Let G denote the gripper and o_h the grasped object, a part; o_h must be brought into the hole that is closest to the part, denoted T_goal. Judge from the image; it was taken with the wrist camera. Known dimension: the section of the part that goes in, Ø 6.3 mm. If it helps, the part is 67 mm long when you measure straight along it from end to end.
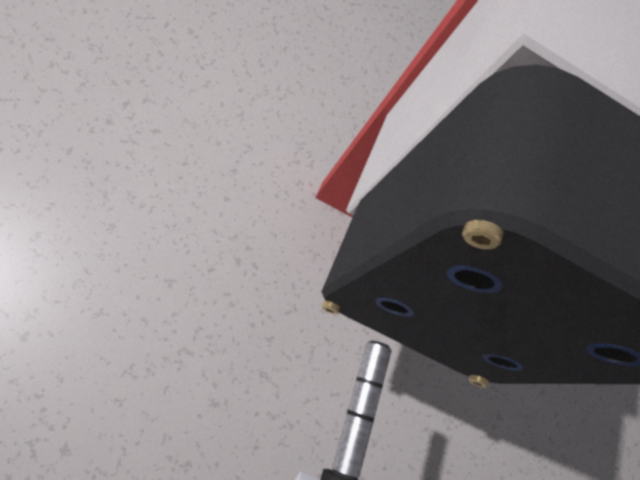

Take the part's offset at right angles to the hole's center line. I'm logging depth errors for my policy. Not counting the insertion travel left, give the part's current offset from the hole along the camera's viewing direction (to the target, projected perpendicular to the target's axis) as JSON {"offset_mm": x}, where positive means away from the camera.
{"offset_mm": 2}

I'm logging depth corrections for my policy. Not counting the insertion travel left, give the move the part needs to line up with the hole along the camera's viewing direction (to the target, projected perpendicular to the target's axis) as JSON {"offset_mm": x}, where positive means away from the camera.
{"offset_mm": -2}

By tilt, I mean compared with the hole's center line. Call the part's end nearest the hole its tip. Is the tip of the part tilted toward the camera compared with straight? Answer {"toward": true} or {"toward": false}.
{"toward": true}

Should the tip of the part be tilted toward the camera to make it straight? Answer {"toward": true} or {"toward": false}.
{"toward": false}

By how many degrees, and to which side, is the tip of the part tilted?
4.2° to the left
